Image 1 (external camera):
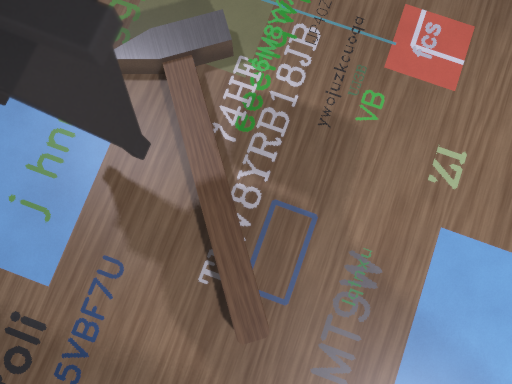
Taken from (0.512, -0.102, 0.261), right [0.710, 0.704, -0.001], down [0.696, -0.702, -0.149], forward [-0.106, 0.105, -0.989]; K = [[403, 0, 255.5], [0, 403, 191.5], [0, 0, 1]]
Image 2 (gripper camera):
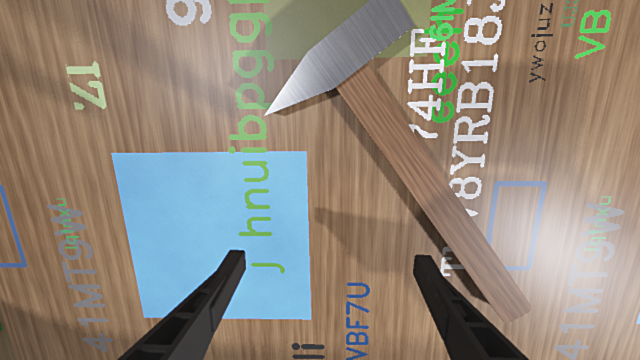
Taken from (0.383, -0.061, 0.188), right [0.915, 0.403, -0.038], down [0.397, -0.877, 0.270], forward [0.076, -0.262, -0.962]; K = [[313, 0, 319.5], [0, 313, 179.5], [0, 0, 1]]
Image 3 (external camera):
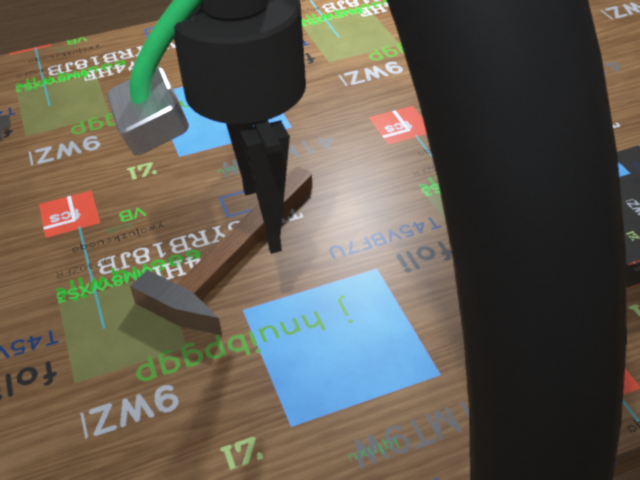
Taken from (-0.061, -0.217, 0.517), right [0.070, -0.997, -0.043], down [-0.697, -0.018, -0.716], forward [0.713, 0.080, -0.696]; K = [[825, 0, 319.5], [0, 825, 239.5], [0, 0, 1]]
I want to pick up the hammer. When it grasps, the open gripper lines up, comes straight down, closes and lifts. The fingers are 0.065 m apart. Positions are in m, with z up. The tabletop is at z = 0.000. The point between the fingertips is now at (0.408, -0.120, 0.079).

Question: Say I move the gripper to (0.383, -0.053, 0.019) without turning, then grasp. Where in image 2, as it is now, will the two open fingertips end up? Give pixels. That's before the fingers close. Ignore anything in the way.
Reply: (276, 76) and (403, 77)

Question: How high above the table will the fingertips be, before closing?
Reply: 0.019 m

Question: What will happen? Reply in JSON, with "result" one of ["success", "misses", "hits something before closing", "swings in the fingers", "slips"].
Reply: {"result": "success"}

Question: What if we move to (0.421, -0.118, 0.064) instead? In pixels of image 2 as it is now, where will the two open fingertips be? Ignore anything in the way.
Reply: (285, 249) and (434, 253)

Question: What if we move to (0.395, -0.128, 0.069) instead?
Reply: (218, 251) and (371, 256)

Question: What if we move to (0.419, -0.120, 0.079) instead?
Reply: (272, 270) and (438, 275)

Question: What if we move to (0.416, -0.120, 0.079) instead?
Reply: (265, 267) and (432, 272)
